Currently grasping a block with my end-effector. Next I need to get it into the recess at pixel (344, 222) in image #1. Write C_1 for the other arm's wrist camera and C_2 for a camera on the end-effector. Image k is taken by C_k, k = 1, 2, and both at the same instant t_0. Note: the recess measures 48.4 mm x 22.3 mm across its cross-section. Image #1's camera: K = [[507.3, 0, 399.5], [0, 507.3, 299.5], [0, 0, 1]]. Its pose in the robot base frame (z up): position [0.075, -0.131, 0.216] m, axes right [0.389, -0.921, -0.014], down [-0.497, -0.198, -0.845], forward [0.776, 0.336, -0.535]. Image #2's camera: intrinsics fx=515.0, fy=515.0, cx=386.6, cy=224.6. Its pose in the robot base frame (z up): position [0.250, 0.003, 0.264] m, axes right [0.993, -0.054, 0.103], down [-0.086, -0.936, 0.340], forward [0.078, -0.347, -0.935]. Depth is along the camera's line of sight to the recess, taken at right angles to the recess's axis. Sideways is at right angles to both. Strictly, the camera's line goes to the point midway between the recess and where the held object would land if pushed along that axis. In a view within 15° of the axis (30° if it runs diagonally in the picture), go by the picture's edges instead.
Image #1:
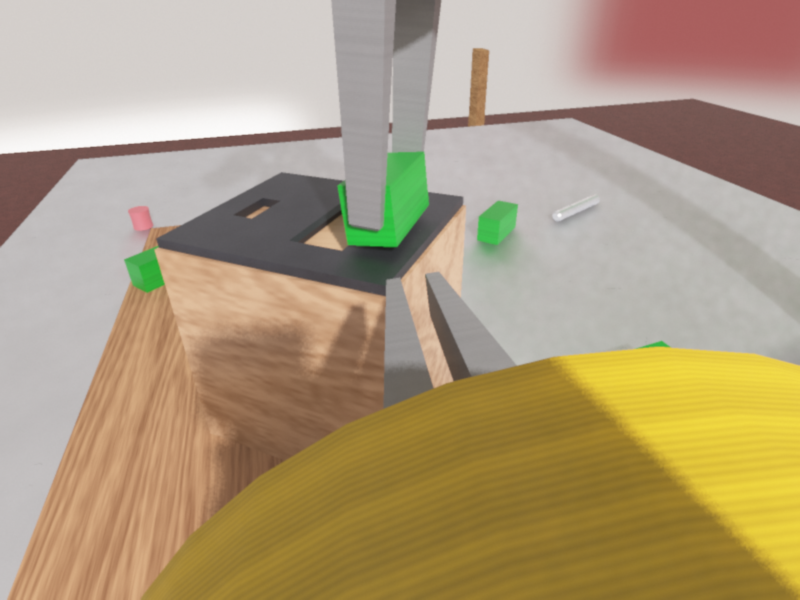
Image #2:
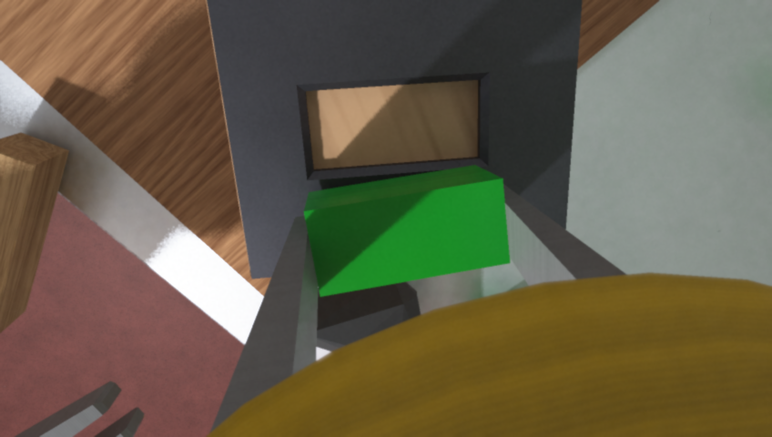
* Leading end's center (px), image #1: (391, 223)
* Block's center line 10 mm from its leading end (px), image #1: (388, 201)
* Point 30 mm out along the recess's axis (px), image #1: (339, 157)
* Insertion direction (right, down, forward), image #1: [0.01, 0.84, 0.53]
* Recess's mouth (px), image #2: (396, 127)
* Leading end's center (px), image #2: (398, 215)
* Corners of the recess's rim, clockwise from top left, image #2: (304, 92), (482, 80), (481, 160), (313, 173)
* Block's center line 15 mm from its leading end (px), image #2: (405, 227)
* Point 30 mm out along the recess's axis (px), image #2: (412, 149)
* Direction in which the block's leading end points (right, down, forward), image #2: [-0.10, -0.24, 0.97]
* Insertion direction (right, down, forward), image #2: [-0.10, -0.34, 0.93]
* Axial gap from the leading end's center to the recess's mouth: 3.7 mm
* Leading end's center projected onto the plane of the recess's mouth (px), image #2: (396, 210)
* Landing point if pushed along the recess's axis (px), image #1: (391, 231)
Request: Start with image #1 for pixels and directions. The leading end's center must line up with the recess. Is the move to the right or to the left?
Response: Left
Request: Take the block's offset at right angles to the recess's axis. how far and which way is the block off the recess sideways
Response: 21.1 mm right
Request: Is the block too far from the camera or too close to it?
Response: Too close to the camera, by 12.3 mm.
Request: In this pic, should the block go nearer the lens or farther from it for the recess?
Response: Farther
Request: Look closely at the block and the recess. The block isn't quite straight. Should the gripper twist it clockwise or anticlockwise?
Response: clockwise
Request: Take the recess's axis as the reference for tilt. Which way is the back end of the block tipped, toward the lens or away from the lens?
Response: Away from the lens
